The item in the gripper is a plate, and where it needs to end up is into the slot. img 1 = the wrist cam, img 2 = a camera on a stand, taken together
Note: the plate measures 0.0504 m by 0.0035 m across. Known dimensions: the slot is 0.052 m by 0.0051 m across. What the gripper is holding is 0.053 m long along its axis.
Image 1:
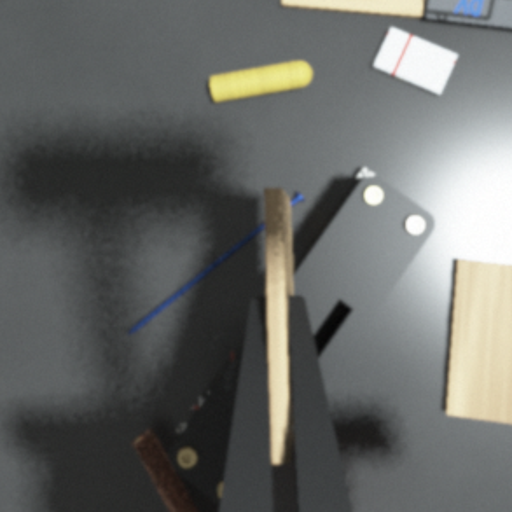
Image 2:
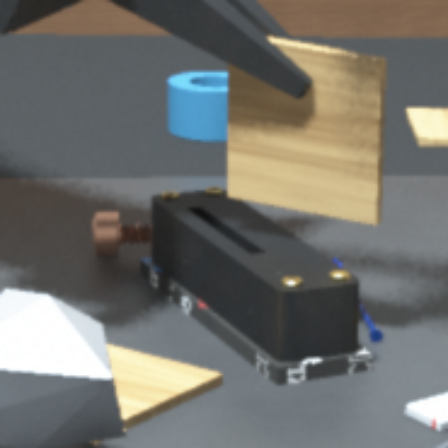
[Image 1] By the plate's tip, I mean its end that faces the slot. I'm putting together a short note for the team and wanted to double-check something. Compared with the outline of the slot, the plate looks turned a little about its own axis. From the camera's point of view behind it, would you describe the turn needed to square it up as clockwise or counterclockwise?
Clockwise
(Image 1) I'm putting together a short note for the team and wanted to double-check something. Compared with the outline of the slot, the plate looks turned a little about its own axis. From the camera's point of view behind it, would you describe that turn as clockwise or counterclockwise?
Counterclockwise
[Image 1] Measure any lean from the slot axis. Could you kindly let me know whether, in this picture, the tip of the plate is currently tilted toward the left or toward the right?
The tip is tilted toward the left.
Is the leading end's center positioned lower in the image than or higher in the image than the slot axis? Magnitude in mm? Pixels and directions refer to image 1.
Higher, 26.7 mm
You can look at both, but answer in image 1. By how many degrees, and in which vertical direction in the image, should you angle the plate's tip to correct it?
2° up
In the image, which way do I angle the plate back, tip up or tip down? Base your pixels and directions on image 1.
Tip up
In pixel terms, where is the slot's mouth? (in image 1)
(295, 376)
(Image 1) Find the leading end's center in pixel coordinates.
(287, 288)
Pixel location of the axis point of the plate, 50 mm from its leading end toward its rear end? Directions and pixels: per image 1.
(277, 318)
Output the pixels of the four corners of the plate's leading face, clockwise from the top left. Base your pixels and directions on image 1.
(278, 199), (290, 199), (296, 382), (283, 382)
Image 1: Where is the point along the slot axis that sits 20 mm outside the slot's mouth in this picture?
(289, 398)
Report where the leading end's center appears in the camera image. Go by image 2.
(303, 209)
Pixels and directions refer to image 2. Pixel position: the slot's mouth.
(224, 229)
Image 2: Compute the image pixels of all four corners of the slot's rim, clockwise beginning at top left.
(185, 208), (200, 206), (266, 252), (250, 254)
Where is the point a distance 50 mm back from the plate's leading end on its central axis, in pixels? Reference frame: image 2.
(306, 55)
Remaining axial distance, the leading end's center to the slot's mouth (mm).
10.7 mm
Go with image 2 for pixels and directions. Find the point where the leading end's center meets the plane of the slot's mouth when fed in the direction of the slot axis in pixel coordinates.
(303, 242)
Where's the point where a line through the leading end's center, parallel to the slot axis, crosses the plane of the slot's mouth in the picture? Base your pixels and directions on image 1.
(290, 283)
